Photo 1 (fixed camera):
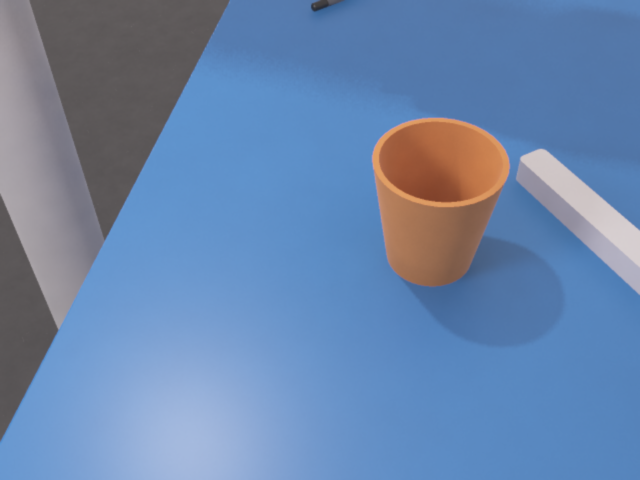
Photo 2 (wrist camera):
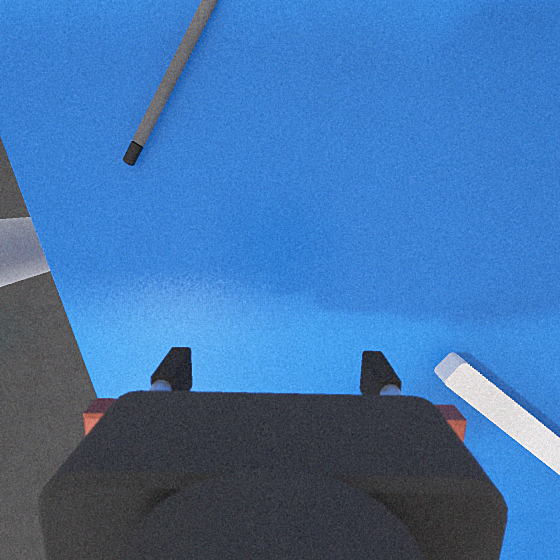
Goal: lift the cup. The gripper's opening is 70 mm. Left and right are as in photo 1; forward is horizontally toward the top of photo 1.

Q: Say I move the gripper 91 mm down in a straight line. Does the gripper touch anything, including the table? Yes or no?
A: No
